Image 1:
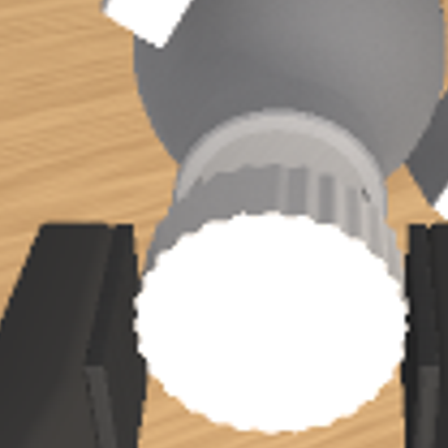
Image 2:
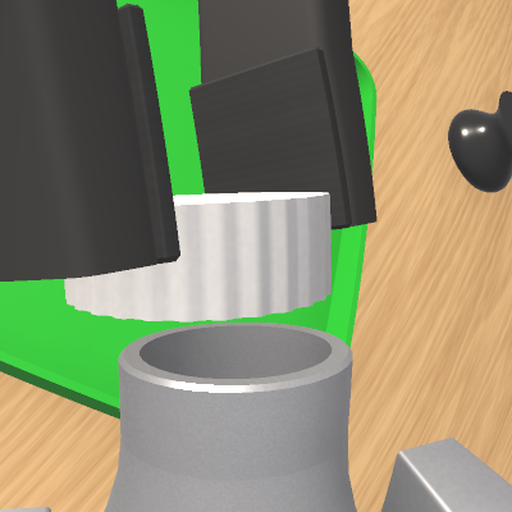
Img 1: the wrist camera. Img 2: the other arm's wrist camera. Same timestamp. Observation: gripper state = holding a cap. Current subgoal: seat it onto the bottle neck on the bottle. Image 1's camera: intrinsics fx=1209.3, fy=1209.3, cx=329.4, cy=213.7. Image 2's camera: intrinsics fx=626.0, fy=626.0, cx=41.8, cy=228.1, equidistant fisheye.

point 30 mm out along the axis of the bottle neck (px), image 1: [270, 357]

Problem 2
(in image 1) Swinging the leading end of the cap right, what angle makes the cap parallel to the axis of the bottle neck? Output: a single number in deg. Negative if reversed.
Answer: 0
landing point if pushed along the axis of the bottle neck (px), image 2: [199, 339]
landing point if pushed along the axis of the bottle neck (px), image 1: [276, 248]
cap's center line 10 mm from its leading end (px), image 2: [195, 207]
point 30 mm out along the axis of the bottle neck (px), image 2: [225, 82]
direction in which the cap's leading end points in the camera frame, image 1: [0.00, -0.52, 0.85]
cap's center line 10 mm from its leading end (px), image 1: [271, 323]

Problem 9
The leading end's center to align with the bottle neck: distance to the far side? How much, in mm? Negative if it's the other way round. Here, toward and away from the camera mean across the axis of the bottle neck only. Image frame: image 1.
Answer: -6

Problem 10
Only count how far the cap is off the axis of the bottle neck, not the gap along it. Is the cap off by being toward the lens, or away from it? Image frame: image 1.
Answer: Away from the lens, 6 mm.
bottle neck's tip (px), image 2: [235, 348]
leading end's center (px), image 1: [275, 275]
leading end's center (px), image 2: [198, 291]
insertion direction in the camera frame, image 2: [0.06, 1.00, 0.07]
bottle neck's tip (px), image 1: [280, 208]
